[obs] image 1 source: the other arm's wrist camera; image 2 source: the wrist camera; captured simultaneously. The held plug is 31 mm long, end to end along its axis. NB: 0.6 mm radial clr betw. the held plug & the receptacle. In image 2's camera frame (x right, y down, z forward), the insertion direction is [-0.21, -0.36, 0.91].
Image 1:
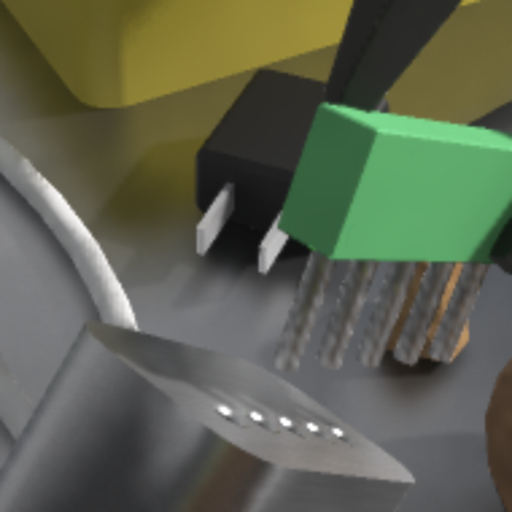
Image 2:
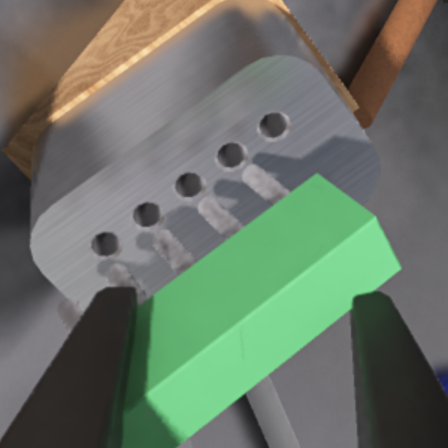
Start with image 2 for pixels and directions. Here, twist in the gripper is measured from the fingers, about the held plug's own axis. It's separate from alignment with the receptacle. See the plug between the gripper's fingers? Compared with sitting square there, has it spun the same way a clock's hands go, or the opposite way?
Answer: It has spun the opposite way to a clock's hands, by 29.1°.
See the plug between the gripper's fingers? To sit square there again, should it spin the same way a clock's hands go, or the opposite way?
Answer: It should spin the same way as a clock's hands, by 29.1°.
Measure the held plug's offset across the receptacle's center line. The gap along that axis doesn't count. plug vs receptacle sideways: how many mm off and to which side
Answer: 5.6 mm, left
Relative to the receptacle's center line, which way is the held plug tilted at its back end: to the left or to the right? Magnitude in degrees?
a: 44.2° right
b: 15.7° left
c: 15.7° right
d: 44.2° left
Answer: c
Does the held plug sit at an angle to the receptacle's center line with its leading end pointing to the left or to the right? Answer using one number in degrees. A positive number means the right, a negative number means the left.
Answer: -15.7
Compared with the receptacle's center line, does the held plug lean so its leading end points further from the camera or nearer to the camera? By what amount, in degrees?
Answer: 2.0° further
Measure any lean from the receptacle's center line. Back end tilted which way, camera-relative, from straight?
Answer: Toward the camera.
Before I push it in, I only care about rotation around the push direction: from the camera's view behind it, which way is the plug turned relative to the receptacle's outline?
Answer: Clockwise
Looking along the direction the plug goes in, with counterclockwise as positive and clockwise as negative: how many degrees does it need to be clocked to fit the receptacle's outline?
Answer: 8.4°
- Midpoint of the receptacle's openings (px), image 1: (290, 427)
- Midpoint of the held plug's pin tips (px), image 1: (366, 361)
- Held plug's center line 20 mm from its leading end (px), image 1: (422, 218)
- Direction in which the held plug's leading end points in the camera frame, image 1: [-0.28, 0.90, 0.32]
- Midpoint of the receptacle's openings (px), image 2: (189, 186)
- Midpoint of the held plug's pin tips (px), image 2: (162, 239)
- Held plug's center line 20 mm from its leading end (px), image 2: (218, 303)
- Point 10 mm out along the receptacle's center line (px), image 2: (198, 219)
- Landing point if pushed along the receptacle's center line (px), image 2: (154, 199)
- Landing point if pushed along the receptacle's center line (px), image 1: (319, 437)
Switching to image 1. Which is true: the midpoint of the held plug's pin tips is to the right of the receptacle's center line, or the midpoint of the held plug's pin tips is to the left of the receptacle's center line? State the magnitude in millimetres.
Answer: 3.8 mm right
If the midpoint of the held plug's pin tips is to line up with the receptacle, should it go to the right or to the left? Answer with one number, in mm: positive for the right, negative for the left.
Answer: -3.8
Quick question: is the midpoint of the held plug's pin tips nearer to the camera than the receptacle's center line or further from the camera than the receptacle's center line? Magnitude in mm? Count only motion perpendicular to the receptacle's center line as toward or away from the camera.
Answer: 4.2 mm further
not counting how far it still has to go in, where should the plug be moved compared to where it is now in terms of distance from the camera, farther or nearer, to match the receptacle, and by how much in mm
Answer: nearer, 4.2 mm
